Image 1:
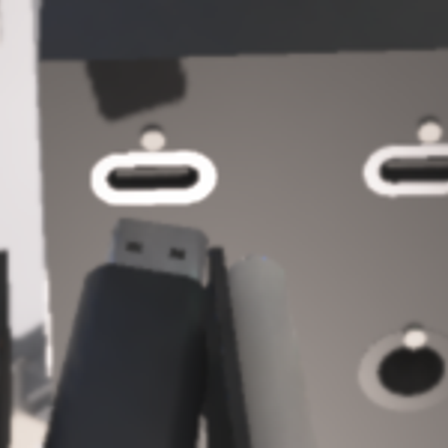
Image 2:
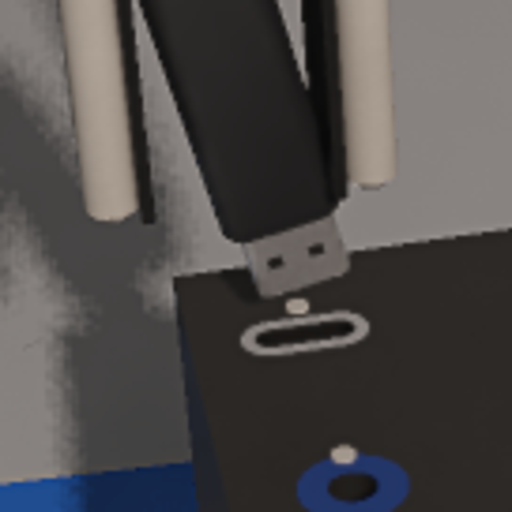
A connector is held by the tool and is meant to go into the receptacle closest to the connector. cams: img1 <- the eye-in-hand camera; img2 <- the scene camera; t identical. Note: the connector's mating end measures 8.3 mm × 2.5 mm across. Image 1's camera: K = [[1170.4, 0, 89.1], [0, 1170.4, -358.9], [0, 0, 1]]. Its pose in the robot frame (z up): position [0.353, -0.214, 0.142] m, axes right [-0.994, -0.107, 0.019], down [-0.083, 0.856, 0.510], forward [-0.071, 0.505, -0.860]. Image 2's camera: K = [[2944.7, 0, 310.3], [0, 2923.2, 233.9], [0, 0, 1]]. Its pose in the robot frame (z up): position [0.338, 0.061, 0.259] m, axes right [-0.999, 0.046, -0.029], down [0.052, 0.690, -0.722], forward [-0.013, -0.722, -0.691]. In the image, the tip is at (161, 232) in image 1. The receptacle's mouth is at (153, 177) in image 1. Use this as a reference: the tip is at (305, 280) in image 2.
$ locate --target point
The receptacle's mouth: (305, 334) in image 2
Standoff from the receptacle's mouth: 5.8 mm
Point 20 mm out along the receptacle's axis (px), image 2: (288, 134)
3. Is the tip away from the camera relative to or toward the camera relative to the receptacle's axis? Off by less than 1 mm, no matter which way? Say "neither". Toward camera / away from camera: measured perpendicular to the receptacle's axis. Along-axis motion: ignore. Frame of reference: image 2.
neither
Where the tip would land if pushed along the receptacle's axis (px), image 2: (309, 337)
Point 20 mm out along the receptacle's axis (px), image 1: (170, 373)
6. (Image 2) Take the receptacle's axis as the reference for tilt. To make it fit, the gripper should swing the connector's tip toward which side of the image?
Left
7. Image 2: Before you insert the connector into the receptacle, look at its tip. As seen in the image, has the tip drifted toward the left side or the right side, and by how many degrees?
The right side, 12 degrees
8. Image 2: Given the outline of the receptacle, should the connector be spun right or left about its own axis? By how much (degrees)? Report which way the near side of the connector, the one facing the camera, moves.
Right, 1°
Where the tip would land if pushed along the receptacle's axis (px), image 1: (156, 183)
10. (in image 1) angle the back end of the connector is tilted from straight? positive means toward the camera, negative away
+2°
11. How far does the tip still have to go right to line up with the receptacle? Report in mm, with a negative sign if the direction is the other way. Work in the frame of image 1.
-0.2
